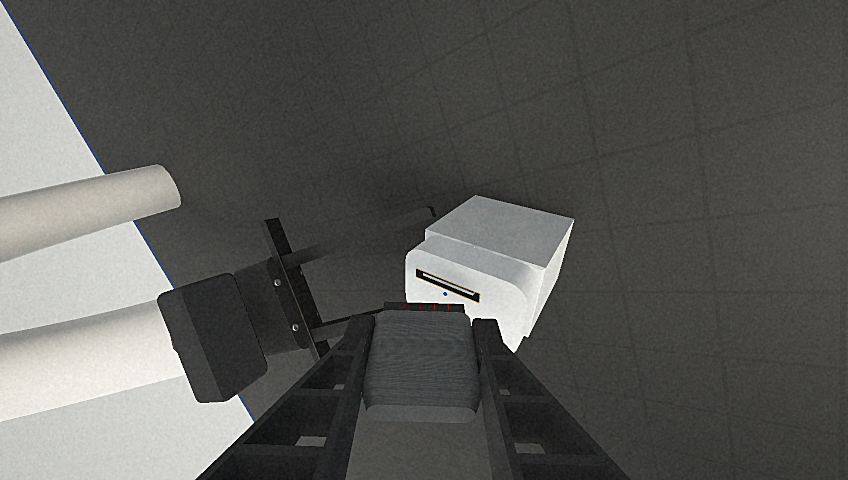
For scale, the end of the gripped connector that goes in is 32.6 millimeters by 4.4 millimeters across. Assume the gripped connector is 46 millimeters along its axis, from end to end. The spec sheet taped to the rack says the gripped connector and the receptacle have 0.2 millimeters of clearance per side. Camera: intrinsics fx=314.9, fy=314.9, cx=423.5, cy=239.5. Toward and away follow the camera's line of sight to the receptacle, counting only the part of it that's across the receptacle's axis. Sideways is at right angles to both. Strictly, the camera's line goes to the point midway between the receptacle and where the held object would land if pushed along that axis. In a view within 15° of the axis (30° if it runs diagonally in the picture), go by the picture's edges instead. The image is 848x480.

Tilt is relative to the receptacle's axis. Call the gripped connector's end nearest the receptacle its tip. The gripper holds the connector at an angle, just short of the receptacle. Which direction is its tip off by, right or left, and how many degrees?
Left, 27 degrees
